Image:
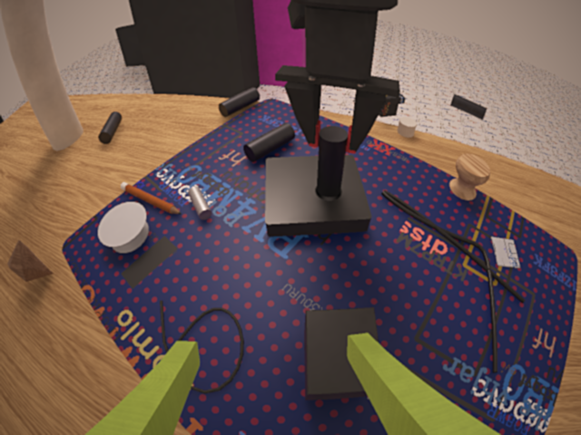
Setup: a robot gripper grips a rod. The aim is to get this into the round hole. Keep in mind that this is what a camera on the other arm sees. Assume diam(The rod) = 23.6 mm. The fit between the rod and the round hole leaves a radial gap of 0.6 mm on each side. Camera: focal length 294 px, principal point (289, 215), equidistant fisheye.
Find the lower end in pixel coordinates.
(328, 188)
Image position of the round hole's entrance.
(328, 190)
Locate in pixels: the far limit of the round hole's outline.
(329, 182)
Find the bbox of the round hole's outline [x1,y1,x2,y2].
[315, 182, 341, 200]
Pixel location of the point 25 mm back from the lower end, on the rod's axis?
(330, 168)
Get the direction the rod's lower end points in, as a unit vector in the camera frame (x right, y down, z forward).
[0.03, 0.64, 0.77]
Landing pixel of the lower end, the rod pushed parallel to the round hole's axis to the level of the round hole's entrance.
(328, 190)
